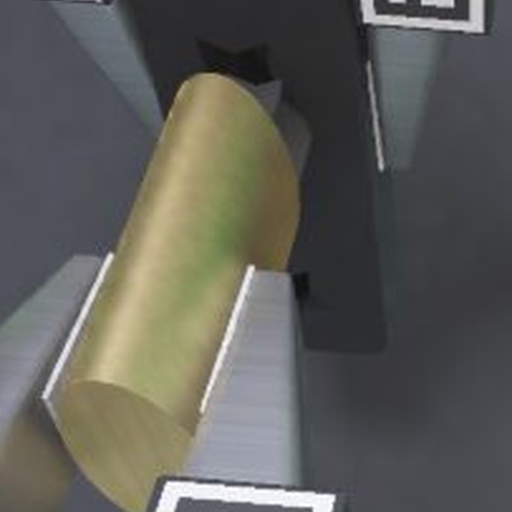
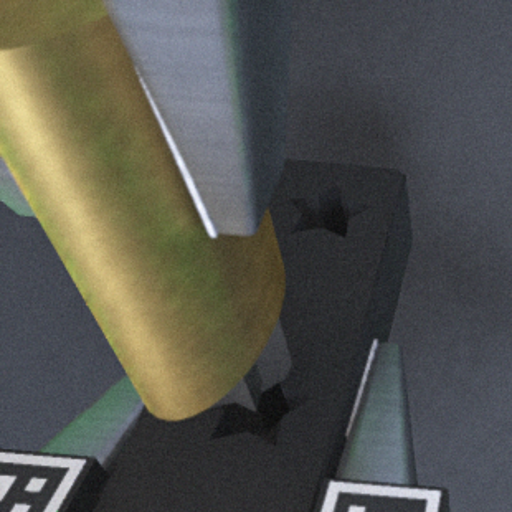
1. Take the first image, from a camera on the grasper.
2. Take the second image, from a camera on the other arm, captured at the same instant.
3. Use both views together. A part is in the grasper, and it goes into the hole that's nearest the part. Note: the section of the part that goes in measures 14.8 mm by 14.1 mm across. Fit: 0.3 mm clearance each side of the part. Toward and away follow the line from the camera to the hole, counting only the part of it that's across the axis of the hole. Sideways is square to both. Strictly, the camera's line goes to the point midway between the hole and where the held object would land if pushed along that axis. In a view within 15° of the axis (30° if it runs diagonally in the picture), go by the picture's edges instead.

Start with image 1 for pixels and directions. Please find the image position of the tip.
(260, 104)

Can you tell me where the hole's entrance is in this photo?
(239, 81)

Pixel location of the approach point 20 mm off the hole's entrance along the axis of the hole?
(201, 181)

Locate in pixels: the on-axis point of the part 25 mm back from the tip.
(216, 241)

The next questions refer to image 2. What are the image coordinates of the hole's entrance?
(256, 405)

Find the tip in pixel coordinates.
(242, 385)

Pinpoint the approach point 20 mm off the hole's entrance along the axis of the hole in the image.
(214, 314)

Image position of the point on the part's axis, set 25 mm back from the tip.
(191, 253)

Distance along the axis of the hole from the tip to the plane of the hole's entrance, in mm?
0.9 mm

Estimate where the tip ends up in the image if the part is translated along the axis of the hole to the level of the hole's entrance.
(244, 388)

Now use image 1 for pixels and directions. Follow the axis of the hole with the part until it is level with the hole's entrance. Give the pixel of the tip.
(262, 99)

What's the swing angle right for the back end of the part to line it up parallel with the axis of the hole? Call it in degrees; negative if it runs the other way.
-1

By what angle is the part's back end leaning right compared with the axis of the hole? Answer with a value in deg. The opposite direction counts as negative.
1

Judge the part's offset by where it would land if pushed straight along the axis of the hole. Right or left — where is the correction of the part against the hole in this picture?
Left

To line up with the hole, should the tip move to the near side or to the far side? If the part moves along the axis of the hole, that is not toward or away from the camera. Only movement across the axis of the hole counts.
Near side

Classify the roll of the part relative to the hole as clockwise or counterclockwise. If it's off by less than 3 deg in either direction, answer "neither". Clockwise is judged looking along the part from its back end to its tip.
neither

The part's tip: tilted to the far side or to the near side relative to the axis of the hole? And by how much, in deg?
4 deg to the near side
